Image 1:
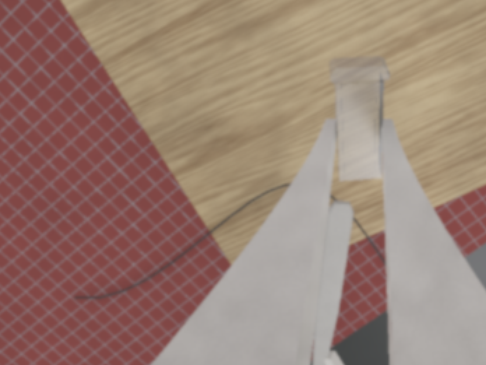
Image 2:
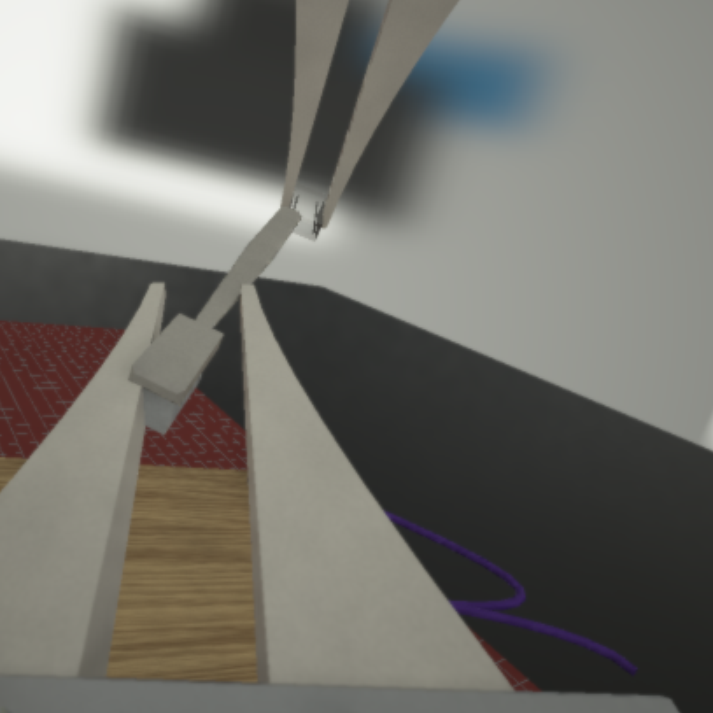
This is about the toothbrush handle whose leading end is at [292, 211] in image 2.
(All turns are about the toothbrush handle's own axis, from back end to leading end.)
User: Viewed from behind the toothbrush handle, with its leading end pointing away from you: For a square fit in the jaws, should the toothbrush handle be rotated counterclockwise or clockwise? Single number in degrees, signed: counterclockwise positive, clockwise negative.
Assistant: 18.1

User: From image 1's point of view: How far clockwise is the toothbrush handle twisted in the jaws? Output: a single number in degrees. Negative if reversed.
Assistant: -18.1

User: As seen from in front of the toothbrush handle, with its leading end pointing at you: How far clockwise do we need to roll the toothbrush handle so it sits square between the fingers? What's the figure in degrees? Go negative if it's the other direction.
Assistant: 18.1

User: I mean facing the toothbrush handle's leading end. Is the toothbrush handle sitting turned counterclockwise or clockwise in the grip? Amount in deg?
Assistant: 18.1° counterclockwise
